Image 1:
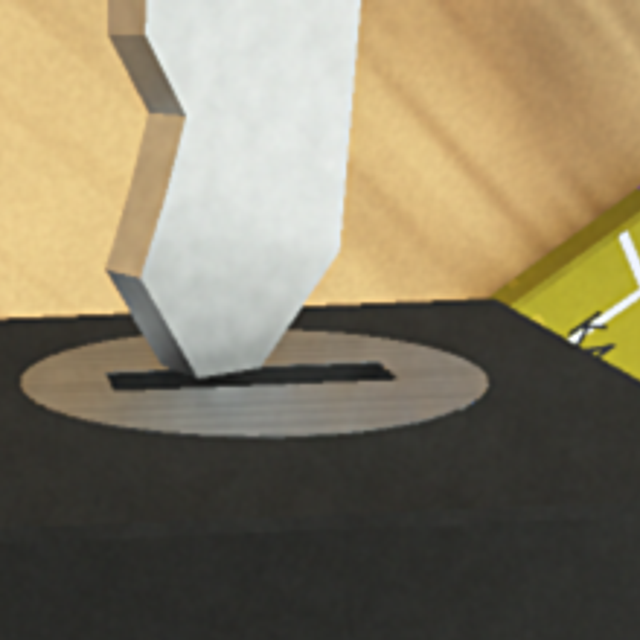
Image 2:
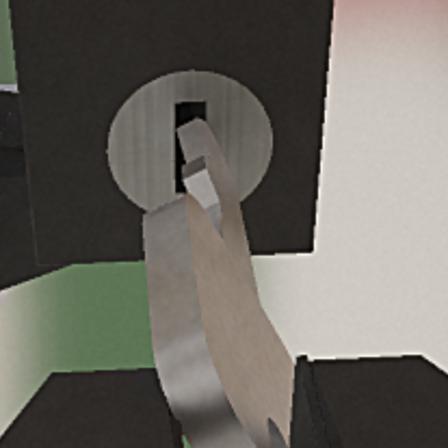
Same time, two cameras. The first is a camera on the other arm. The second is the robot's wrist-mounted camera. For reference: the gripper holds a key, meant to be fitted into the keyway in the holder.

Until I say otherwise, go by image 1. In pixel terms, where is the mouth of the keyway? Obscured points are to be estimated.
(249, 377)
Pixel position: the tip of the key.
(211, 366)
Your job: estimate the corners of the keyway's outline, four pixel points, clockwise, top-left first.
(104, 373), (377, 362), (400, 381), (113, 393)
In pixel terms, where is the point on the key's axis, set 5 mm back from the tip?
(219, 186)
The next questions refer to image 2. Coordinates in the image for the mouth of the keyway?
(190, 148)
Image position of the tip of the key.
(201, 137)
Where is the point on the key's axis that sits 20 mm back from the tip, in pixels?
(226, 277)
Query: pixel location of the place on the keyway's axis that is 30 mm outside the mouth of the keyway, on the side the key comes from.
(227, 381)
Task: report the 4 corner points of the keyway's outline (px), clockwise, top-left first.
(173, 102), (206, 100), (205, 192), (174, 193)
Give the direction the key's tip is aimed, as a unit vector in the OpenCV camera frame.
[-0.04, -0.65, 0.76]
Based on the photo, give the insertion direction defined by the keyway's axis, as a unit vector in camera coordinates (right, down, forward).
[-0.04, -0.65, 0.76]
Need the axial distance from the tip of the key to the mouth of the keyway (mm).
0.1 mm
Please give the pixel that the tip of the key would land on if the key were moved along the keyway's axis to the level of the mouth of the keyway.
(201, 137)
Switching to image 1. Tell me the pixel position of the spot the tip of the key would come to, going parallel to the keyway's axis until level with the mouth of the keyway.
(210, 371)
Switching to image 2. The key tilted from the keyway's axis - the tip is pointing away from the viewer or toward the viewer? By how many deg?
0.0°
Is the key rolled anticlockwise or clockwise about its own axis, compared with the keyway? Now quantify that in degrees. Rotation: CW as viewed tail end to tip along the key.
anticlockwise, 26.7°
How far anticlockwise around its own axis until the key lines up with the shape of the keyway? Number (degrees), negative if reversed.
-26.7
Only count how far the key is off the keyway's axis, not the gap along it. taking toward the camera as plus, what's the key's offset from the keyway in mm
+0.8 mm
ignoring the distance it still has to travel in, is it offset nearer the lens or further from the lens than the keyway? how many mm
nearer the lens, 0.8 mm
